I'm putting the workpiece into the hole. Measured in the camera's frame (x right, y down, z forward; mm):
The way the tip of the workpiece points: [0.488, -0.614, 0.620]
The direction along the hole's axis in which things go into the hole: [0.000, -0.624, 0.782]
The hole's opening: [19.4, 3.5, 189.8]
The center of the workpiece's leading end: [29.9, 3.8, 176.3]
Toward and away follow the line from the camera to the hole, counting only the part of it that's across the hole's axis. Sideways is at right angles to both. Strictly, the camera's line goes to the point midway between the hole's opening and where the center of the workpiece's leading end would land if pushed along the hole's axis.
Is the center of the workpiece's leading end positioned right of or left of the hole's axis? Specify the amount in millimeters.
right, 11.9 mm
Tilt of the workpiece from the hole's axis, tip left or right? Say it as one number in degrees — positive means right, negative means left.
29.8
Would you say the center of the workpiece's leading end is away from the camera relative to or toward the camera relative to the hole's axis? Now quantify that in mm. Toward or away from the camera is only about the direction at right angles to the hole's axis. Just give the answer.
toward, 5.9 mm
